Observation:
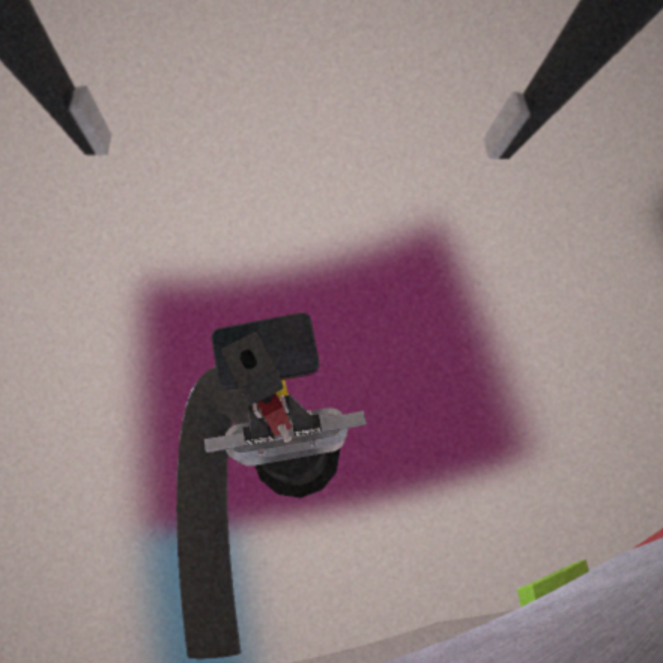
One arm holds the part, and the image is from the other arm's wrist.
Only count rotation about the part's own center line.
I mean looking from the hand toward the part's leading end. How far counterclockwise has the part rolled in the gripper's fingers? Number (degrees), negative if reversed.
-18

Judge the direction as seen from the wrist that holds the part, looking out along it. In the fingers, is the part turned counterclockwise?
no

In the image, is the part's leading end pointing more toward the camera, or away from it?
toward
